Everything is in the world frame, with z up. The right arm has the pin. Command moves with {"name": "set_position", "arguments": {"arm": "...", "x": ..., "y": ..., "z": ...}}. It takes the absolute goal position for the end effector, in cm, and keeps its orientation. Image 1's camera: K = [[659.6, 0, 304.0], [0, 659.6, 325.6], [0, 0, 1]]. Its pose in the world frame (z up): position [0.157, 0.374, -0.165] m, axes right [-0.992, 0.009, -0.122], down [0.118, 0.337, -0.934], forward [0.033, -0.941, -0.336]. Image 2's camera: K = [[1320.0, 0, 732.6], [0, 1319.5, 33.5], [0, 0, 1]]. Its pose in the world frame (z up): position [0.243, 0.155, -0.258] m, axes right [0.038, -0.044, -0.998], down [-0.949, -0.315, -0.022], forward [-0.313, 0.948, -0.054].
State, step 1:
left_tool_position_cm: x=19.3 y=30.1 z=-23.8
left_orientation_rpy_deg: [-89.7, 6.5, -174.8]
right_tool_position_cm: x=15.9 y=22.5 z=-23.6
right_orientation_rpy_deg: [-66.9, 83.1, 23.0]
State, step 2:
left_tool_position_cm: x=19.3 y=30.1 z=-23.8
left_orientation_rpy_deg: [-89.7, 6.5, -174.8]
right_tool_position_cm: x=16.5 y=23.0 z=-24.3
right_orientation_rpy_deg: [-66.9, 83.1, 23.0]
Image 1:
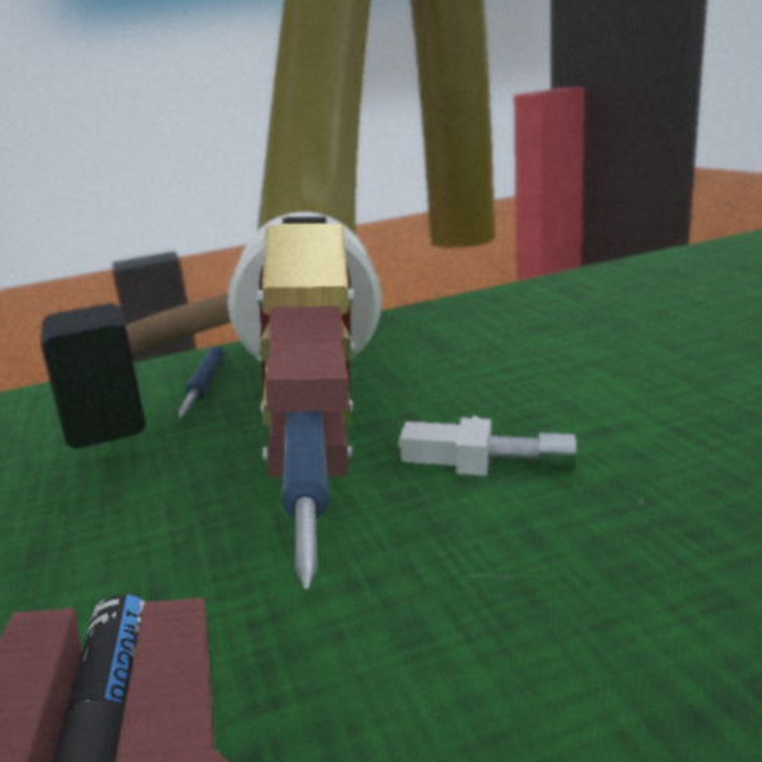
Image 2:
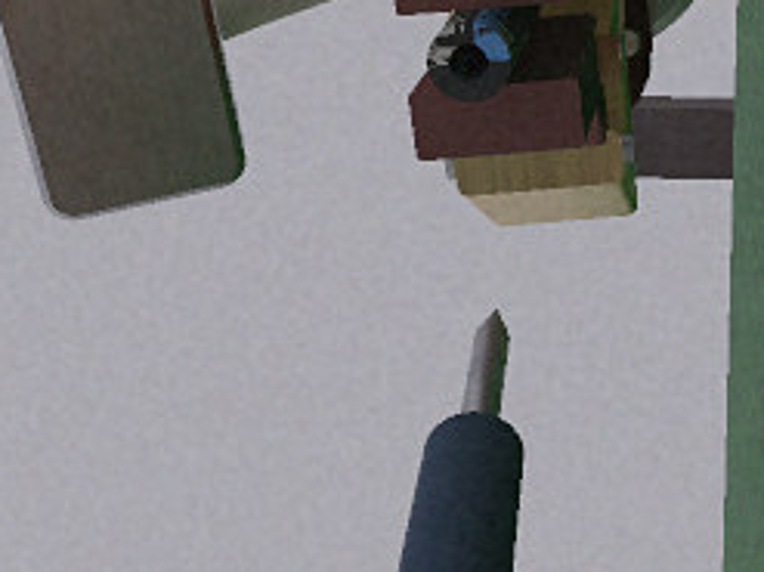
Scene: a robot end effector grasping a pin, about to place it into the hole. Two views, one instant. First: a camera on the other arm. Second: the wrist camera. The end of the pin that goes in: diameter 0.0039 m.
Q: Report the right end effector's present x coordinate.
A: 16.5 cm

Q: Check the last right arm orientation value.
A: [-66.9, 83.1, 23.0]

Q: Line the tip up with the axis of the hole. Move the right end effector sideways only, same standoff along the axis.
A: {"name": "set_position", "arguments": {"arm": "right", "x": 19.3, "y": 23.3, "z": -24.0}}
